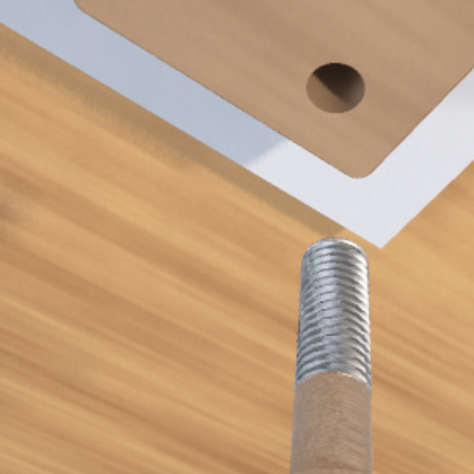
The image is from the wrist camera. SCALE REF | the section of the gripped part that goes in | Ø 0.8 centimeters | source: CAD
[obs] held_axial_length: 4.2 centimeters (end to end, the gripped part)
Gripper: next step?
It's lined up and straight, so push it straight in.
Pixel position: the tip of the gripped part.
(335, 261)
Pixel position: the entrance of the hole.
(335, 88)
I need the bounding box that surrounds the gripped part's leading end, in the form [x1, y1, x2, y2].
[302, 236, 367, 285]
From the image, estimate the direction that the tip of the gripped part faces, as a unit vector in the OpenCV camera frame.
[0.00, -0.61, 0.79]
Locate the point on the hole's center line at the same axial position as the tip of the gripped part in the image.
(332, 261)
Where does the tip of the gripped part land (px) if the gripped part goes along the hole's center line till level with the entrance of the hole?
(337, 88)
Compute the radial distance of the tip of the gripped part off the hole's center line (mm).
0 mm
